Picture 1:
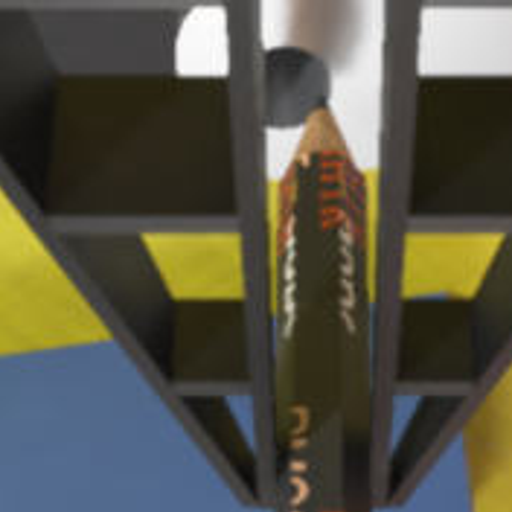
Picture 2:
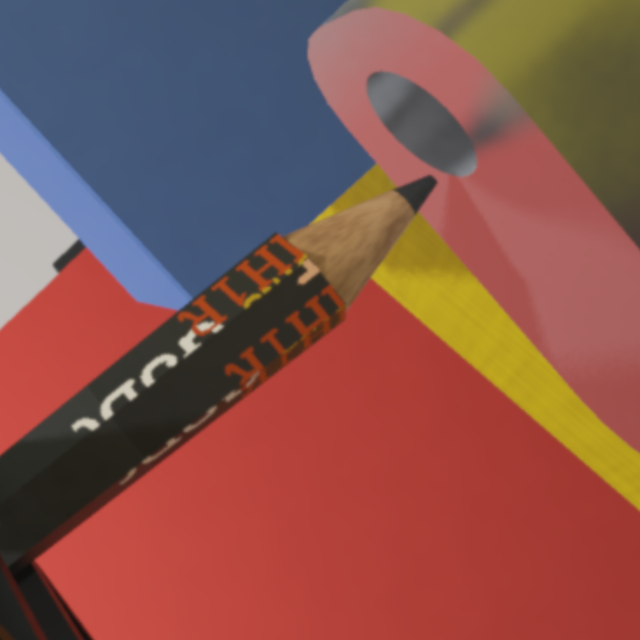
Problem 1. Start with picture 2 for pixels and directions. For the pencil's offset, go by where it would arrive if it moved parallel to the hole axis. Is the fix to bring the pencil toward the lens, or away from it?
Toward the lens, 2.0 mm.
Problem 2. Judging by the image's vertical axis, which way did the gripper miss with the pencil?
Down
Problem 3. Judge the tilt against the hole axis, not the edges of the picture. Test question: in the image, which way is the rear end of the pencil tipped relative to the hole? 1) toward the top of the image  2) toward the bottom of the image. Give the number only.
1
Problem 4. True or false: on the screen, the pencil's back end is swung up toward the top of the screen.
True
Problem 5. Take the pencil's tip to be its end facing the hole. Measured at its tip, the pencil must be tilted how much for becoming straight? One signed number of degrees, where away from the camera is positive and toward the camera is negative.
+2.9°
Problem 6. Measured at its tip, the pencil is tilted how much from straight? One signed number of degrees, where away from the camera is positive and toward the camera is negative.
-2.9°
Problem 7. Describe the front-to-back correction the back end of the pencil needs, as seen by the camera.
Leaning toward the camera
